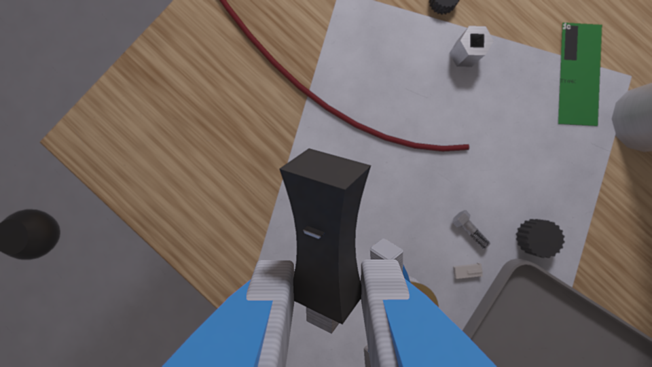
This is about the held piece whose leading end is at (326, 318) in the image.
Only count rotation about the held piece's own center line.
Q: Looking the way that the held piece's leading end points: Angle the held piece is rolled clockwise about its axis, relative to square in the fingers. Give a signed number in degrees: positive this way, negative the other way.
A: 31.8
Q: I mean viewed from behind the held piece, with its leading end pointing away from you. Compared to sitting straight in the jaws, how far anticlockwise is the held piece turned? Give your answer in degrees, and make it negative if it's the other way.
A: -31.8
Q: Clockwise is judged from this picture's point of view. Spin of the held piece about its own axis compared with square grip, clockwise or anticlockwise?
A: clockwise
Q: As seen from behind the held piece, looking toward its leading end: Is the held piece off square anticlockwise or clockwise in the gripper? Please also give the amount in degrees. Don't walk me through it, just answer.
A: 31.8° clockwise
